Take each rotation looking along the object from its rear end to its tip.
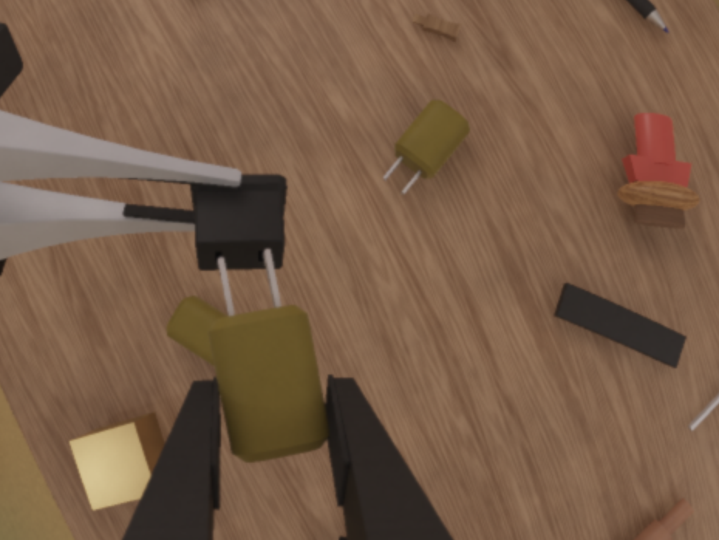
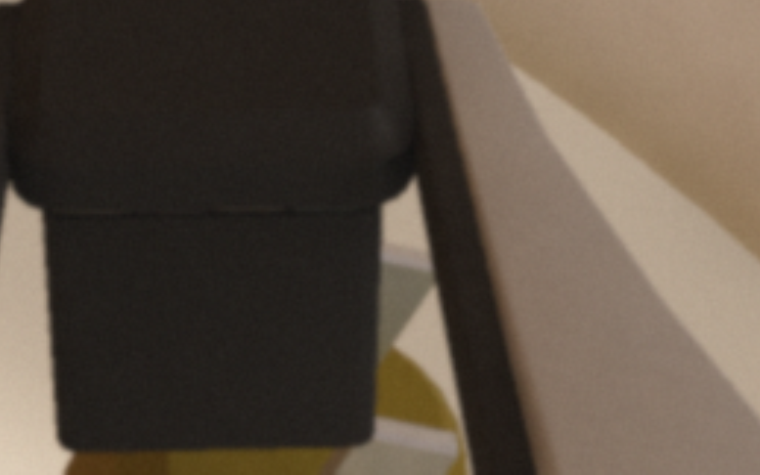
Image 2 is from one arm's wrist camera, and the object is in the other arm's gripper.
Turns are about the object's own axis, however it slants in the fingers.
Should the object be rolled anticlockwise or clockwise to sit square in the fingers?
Anticlockwise
